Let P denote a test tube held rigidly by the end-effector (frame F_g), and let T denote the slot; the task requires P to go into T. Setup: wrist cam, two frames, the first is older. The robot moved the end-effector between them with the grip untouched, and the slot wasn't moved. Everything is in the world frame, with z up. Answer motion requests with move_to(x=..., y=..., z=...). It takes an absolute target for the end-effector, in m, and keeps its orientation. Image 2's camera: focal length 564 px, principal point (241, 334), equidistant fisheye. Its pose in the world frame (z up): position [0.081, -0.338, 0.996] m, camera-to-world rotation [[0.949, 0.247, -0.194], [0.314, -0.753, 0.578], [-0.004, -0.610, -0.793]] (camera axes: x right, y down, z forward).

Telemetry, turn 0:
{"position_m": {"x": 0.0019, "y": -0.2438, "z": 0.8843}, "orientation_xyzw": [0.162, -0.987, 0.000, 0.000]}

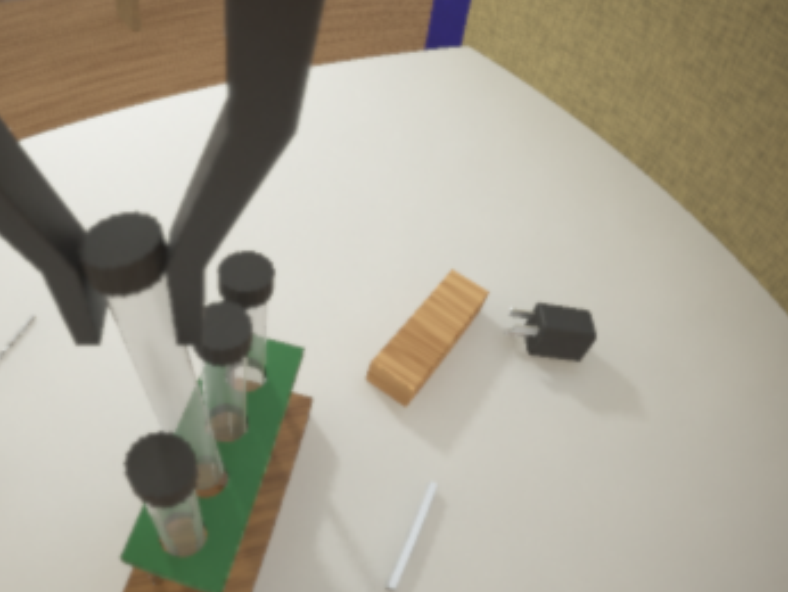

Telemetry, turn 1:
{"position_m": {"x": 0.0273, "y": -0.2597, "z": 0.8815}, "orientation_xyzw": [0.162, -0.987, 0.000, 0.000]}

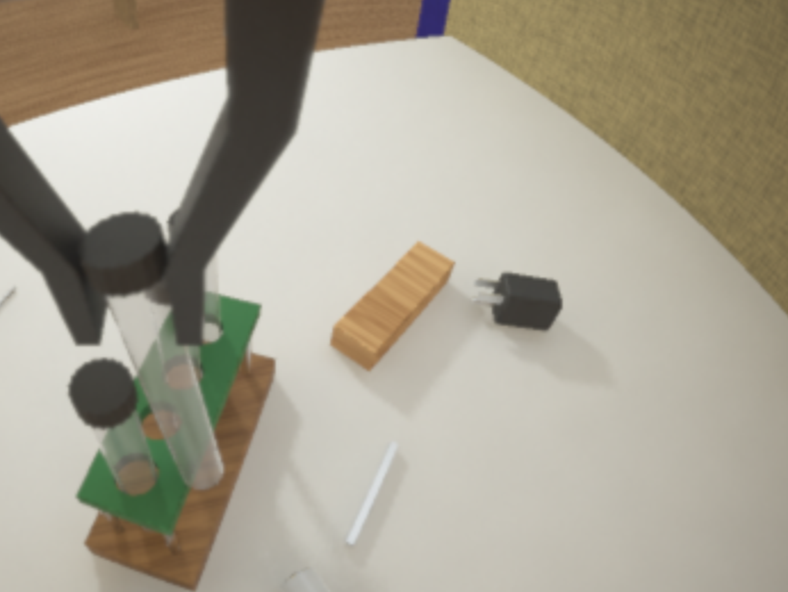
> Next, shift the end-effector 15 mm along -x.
move_to(x=0.0123, y=-0.2597, z=0.8815)

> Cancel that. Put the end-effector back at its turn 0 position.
move_to(x=0.0019, y=-0.2438, z=0.8843)
